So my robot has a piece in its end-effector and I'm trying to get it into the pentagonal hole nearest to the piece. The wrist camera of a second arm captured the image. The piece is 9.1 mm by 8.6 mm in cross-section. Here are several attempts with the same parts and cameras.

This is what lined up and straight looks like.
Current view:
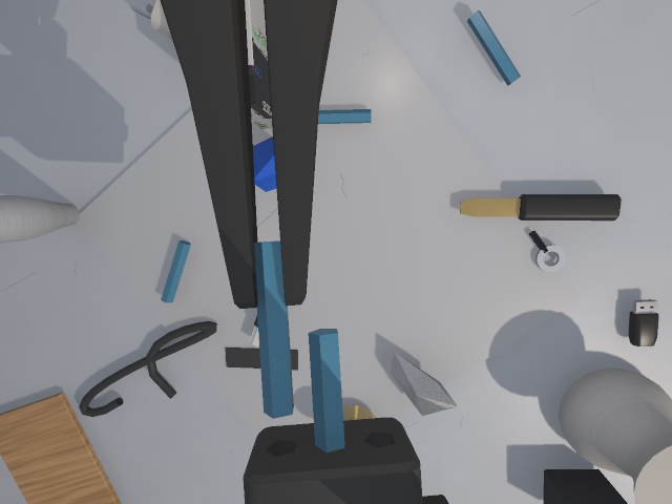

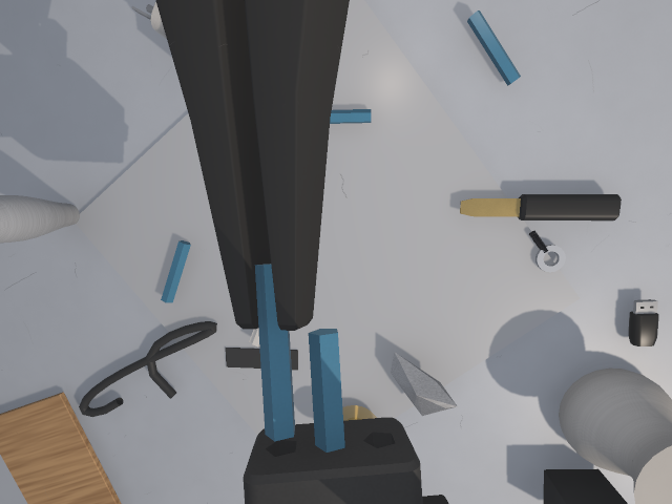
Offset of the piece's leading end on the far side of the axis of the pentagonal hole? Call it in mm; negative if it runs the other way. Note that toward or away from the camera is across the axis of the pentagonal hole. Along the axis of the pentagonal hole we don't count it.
0.1

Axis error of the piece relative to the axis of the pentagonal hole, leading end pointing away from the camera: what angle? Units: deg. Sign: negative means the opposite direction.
0

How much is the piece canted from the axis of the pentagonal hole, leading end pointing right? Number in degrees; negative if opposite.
0

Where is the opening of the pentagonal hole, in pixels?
(282, 447)

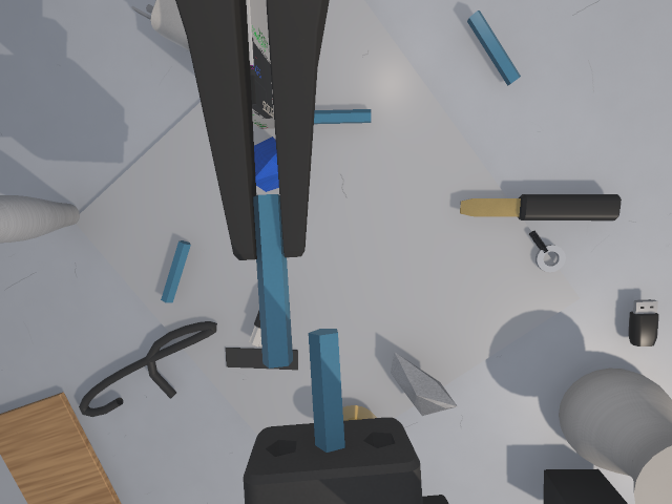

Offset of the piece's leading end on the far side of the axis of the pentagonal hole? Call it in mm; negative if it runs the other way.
2.0

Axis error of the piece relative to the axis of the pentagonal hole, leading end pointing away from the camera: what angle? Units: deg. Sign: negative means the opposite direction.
0

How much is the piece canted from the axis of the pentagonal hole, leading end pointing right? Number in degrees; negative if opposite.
0

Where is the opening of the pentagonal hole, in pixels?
(282, 447)

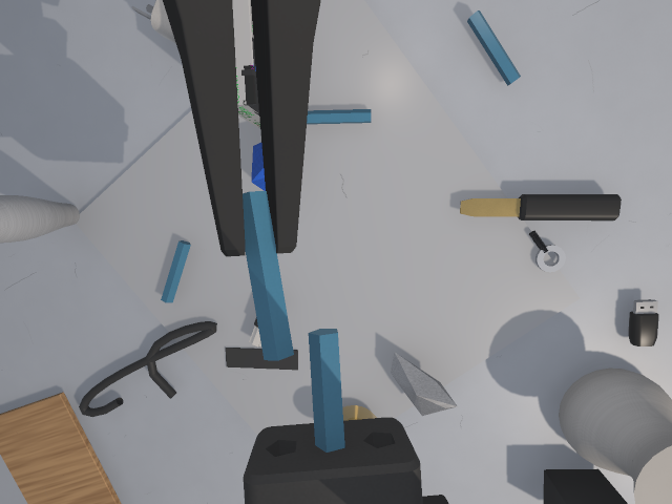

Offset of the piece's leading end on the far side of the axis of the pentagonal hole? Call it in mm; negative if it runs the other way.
4.3

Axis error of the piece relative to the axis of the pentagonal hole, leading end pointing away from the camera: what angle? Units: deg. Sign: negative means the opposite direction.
0

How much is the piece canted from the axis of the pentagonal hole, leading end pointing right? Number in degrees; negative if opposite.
6

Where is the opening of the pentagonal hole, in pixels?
(282, 447)

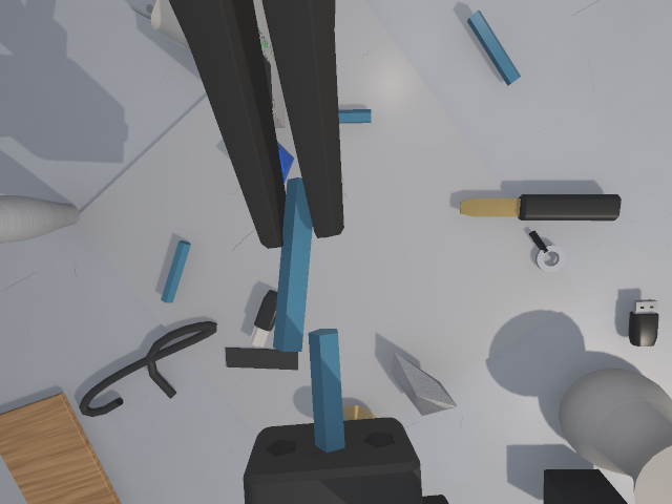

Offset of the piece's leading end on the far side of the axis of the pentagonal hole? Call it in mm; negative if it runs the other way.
1.0

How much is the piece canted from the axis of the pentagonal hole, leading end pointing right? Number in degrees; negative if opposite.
-8

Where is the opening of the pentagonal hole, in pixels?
(282, 447)

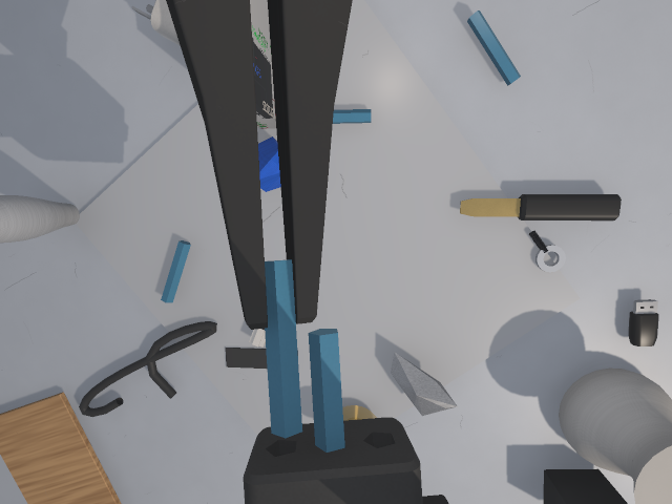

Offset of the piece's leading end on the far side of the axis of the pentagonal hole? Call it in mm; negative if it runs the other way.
-0.4

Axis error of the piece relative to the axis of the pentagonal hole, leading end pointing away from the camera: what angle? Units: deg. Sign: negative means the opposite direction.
0

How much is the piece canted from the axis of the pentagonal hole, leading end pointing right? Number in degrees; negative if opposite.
0

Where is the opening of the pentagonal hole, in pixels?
(282, 447)

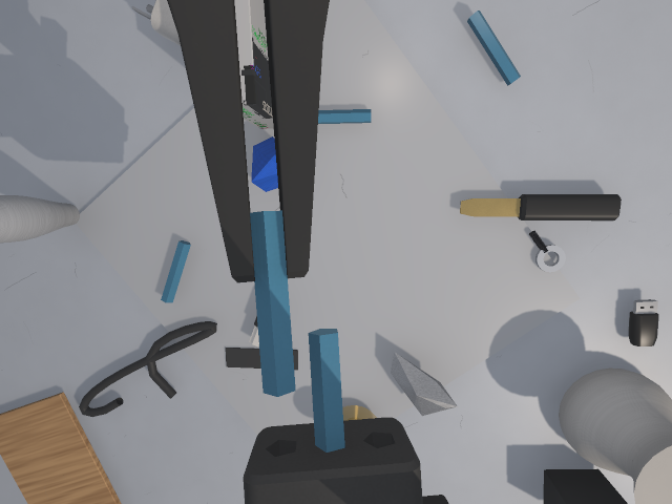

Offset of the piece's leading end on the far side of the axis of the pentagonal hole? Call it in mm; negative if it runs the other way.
-4.4

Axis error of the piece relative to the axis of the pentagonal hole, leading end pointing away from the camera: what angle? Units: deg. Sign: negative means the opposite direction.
3

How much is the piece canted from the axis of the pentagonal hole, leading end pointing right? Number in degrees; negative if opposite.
1

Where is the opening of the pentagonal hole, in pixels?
(282, 447)

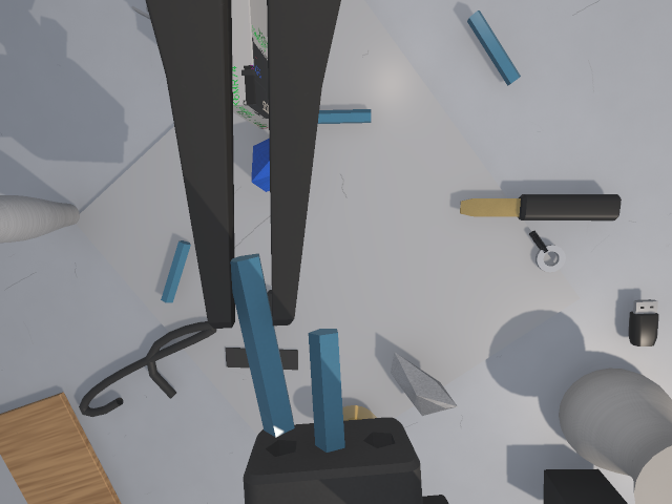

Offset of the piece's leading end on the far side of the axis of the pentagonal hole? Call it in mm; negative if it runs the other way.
-2.6

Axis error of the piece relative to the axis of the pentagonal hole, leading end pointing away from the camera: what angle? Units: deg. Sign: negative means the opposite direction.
9

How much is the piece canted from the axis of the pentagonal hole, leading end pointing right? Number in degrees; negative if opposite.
8

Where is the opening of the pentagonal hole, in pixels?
(282, 447)
